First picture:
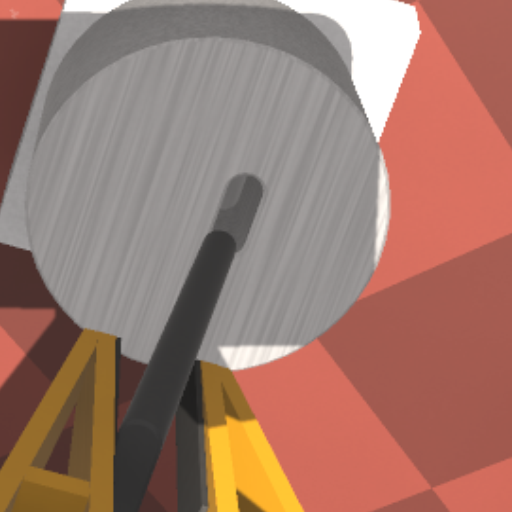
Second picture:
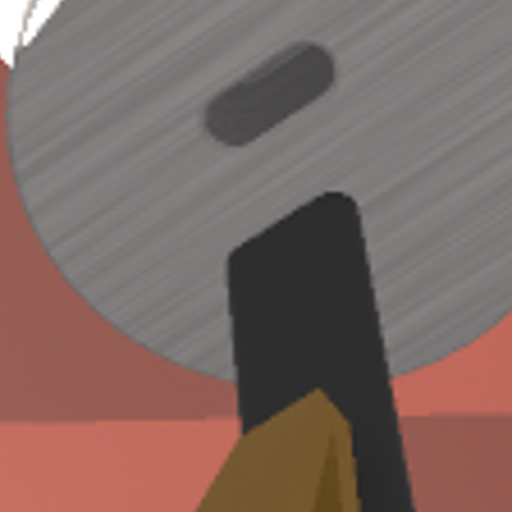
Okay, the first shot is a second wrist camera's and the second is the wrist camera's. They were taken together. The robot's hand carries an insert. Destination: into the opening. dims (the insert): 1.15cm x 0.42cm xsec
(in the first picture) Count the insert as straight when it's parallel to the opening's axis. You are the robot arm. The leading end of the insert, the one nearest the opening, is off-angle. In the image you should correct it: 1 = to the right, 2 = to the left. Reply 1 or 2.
2
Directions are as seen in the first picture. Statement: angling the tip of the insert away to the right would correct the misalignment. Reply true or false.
false
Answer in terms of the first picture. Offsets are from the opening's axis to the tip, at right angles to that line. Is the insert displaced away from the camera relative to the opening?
No
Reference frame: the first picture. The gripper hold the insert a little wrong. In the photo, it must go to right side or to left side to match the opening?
Right side
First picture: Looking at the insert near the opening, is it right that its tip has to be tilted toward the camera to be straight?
Yes
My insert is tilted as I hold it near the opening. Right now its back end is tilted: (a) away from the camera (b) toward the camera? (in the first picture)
b
